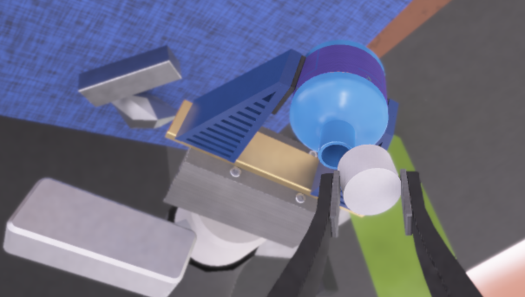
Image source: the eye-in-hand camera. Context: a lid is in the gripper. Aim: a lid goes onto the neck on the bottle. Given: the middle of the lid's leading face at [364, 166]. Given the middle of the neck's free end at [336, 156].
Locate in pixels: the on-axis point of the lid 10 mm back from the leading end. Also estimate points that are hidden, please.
[371, 186]
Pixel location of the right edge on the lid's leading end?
[391, 164]
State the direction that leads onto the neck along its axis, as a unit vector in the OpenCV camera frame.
[0.00, -0.57, 0.82]
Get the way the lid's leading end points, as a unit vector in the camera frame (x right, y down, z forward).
[-0.18, -0.48, 0.86]
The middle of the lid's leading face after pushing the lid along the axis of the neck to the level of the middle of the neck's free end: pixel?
[364, 160]
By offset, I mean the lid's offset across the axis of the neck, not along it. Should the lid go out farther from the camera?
No
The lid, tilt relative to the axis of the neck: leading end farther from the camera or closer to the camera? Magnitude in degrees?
6.3 deg farther
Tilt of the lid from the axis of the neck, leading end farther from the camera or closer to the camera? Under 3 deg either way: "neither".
farther
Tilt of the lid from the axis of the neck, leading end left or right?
left
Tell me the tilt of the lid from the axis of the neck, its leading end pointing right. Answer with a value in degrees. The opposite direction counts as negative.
-10.4
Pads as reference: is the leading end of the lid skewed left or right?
left
